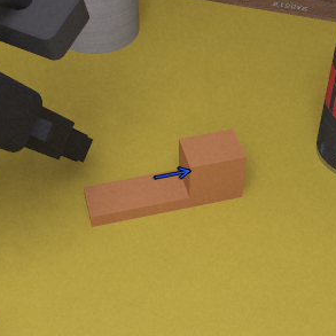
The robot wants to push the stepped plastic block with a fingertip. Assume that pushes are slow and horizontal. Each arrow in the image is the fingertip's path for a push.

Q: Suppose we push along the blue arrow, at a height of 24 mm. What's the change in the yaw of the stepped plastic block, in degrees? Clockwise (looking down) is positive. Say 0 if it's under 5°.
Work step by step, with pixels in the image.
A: The push goes from (155, 177) to (188, 171).
In the image, it goes mostly right.
The center of mass is at (187, 177). Projected to the push's height, it's at (187, 171).
The push's line passes through the center of mass.
Pushing right, through the center of mass, slides it with almost no turn.
Answer: 0
